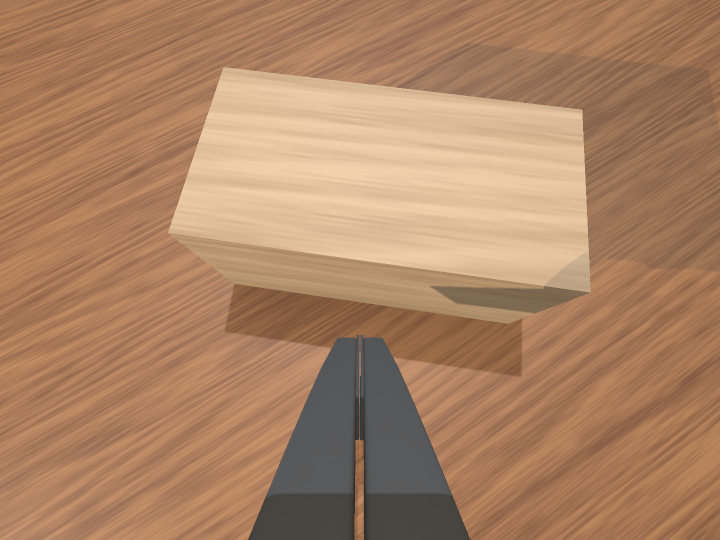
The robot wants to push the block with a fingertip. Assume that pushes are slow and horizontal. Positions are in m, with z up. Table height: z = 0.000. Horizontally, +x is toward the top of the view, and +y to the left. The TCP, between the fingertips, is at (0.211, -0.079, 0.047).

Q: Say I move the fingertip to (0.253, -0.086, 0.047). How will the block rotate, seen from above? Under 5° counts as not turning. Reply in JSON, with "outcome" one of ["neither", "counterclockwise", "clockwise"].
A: {"outcome": "neither"}
